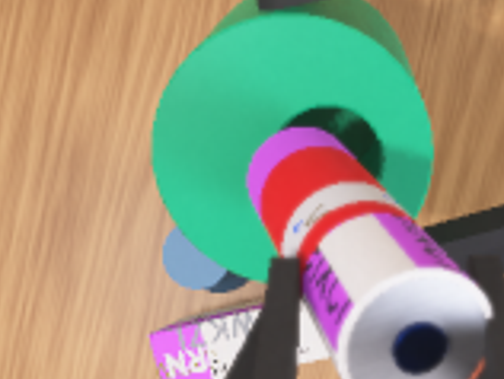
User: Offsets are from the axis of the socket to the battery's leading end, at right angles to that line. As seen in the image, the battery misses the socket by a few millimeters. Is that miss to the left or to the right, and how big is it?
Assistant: To the left, 5 mm
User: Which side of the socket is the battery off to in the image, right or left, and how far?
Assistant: Left, 5 mm
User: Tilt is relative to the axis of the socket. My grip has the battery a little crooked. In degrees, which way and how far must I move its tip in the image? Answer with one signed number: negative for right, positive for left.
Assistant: -15°
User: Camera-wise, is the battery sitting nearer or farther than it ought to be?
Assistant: farther
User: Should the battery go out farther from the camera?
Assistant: No
